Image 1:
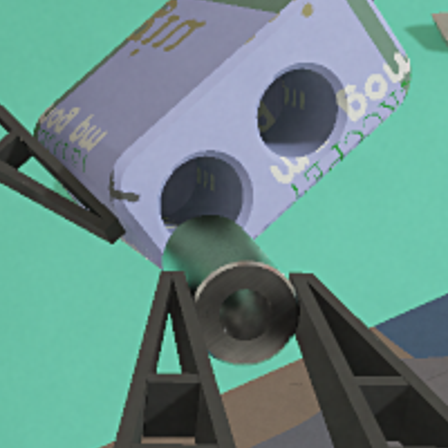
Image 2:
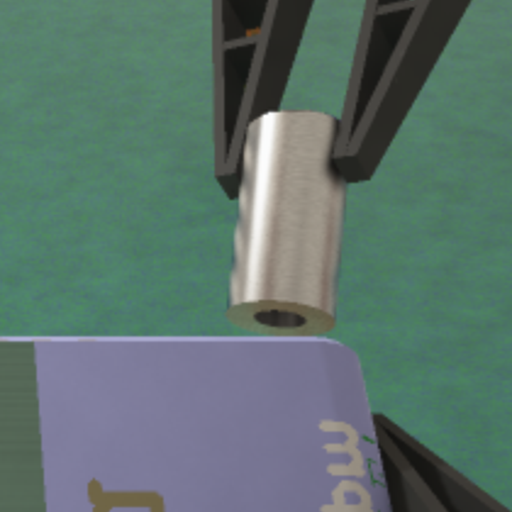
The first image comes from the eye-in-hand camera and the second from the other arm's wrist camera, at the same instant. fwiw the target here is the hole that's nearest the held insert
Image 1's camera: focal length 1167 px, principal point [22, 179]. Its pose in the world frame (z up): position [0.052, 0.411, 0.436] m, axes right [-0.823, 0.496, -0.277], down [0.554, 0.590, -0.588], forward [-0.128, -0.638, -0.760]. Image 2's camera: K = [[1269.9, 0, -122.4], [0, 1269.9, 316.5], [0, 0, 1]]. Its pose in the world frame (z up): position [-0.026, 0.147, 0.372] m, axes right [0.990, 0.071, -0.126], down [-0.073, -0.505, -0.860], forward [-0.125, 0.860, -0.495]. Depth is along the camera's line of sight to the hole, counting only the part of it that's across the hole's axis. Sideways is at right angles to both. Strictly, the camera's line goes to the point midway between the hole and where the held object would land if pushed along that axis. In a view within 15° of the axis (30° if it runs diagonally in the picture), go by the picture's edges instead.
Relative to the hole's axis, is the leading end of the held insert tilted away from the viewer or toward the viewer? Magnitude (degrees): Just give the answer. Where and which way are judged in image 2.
away, 9 deg
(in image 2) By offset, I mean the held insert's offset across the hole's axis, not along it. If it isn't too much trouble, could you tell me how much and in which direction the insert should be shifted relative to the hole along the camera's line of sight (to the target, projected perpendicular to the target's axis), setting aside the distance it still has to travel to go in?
4 mm toward the camera
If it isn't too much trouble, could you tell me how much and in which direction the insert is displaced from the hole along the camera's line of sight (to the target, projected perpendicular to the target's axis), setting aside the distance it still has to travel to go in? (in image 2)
4 mm away from the camera
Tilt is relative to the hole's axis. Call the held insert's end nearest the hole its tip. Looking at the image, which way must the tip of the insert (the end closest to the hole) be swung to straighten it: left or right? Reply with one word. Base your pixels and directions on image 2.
right
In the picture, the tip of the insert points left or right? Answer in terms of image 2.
left
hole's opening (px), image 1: [205, 202]
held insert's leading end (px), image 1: [208, 260]
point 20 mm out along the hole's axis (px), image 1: [260, 232]
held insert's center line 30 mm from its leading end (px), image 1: [244, 313]
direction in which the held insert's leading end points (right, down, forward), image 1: [-0.01, -0.18, 0.98]
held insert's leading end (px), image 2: [279, 319]
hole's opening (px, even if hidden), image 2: [240, 390]
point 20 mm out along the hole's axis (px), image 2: [221, 270]
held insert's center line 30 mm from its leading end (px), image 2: [298, 135]
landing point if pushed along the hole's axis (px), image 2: [294, 395]
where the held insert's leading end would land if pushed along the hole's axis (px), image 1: [177, 239]
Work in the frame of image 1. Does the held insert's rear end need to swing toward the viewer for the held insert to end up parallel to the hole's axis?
no
